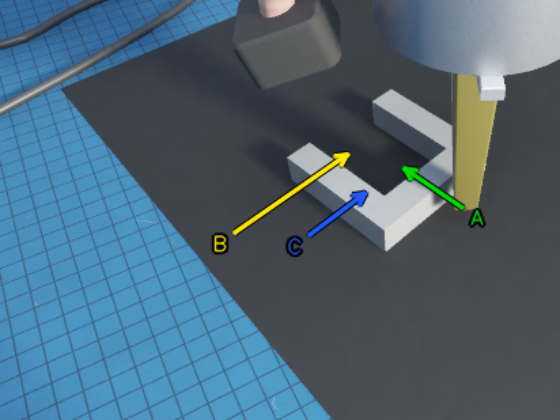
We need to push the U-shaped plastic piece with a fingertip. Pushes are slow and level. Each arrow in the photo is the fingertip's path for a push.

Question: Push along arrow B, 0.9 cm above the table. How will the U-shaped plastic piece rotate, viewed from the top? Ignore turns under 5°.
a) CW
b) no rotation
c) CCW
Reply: a
